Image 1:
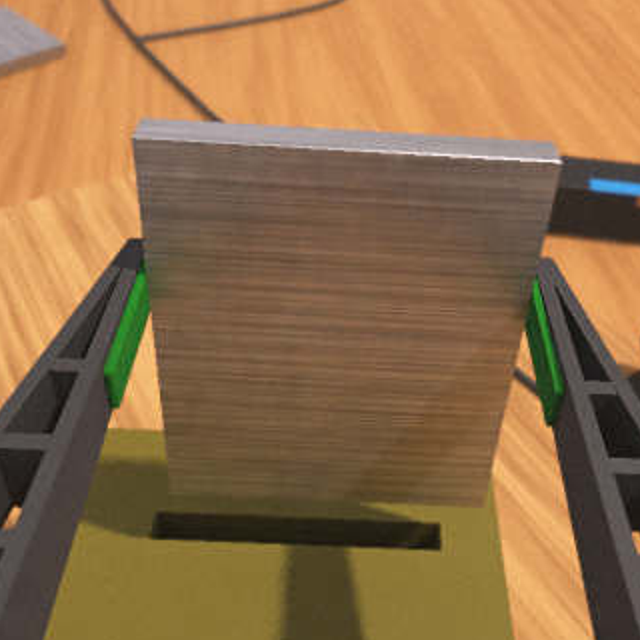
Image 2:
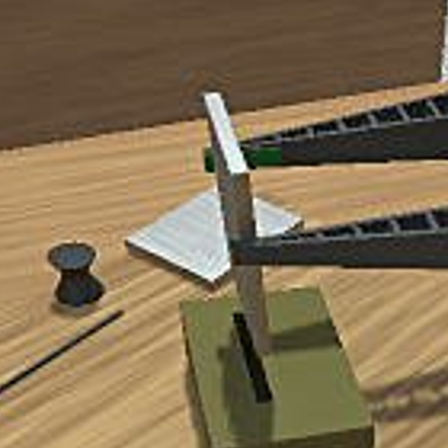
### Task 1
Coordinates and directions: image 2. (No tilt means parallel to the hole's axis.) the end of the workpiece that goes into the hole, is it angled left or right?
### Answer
right
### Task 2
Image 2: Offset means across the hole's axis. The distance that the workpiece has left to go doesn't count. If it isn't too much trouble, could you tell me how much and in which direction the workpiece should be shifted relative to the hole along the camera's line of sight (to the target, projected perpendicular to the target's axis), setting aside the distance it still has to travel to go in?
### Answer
5.6 mm toward the camera
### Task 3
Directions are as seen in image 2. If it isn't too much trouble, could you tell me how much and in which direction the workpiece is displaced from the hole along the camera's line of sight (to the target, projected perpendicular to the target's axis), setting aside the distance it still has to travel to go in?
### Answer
5.6 mm away from the camera
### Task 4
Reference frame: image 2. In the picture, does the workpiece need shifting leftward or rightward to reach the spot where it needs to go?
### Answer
It needs shifting leftward.
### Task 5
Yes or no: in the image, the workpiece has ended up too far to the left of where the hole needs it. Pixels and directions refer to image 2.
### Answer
No
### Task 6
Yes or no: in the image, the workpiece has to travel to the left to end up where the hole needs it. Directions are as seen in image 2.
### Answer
Yes
